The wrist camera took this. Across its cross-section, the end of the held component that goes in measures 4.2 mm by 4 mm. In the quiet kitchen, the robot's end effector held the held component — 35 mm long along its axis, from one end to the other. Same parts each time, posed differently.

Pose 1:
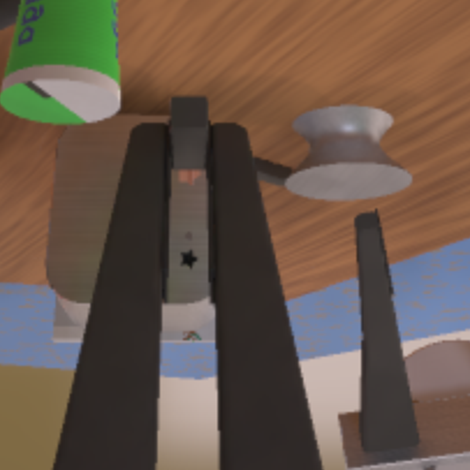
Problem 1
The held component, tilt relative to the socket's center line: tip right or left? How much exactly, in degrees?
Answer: 0 degrees
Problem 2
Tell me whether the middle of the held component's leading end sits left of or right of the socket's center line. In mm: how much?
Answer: 0 mm
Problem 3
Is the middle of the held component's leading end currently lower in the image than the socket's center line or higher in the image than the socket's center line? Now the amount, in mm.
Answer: 0 mm
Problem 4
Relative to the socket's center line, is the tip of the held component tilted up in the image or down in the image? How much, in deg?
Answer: 0 degrees
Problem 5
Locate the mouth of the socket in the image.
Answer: (188, 259)

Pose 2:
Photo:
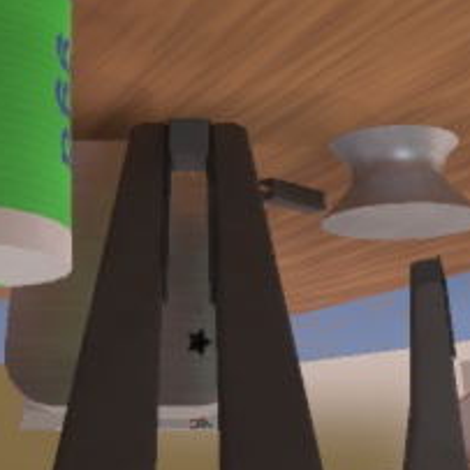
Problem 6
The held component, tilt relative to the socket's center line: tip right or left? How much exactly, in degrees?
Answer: 0 degrees
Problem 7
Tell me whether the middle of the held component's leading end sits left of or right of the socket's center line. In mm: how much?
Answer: Left, 2 mm
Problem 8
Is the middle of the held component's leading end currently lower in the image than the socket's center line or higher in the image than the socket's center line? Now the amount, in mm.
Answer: Higher, 29 mm
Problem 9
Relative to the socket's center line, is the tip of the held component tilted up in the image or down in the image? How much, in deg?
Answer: Up, 7 degrees
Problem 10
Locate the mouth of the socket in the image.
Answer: (198, 341)

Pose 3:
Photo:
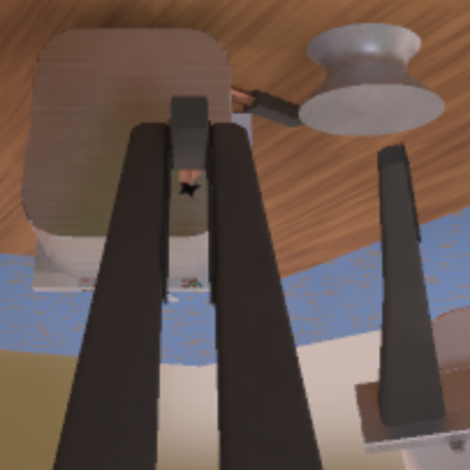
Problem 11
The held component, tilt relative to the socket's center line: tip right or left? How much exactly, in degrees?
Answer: 0 degrees
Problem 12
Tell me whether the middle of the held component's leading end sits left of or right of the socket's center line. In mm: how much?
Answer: 0 mm
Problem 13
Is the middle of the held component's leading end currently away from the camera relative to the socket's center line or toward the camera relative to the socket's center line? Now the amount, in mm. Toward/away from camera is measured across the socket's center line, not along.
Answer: Toward, 5 mm
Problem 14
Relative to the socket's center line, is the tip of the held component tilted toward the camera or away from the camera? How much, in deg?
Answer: 0 degrees
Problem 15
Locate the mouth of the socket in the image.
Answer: (188, 186)

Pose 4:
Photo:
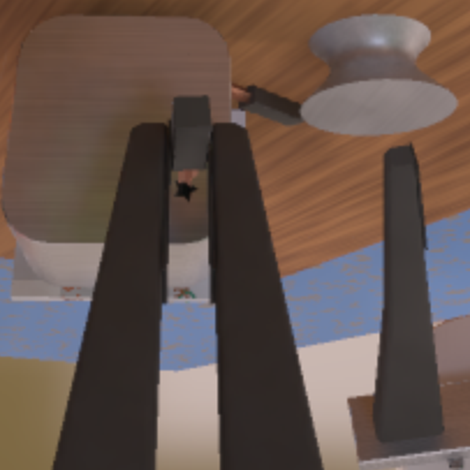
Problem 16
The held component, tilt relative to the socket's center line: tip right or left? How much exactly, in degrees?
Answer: 0 degrees
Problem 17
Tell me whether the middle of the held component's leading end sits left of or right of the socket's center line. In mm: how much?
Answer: 0 mm
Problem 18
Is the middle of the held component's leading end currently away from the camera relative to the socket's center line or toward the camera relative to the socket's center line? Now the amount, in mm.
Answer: 0 mm
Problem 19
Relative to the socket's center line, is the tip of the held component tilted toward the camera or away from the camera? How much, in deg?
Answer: 0 degrees
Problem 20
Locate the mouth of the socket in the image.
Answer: (185, 188)

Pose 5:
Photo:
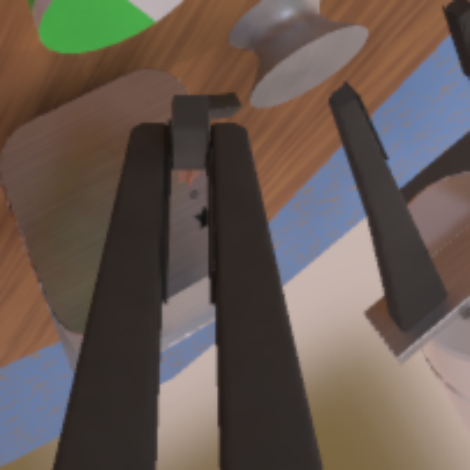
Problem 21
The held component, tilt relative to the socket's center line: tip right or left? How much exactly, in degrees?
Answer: Left, 1 degree
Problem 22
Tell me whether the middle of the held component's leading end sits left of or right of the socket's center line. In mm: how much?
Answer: Left, 4 mm
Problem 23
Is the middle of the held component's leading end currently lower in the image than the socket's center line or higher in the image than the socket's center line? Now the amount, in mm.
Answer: Higher, 1 mm
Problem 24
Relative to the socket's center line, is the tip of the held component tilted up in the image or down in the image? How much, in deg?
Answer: 0 degrees
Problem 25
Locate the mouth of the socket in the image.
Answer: (205, 218)

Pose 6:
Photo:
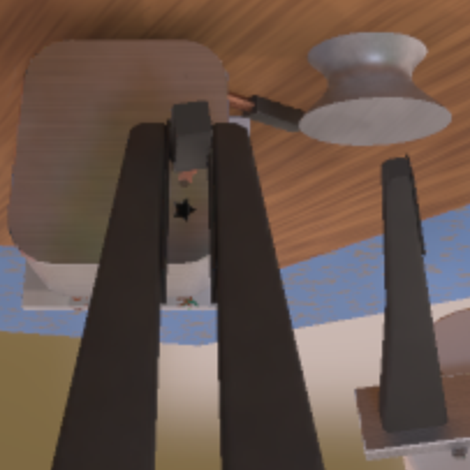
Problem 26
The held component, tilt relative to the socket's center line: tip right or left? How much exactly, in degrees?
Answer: Left, 2 degrees
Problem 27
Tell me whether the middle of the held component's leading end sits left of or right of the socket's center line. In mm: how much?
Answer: Right, 1 mm
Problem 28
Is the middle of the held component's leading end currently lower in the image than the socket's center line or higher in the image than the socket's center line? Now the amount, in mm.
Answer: Higher, 3 mm
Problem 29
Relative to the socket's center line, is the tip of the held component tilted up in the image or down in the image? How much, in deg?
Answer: Up, 1 degree
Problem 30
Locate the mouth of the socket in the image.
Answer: (183, 209)
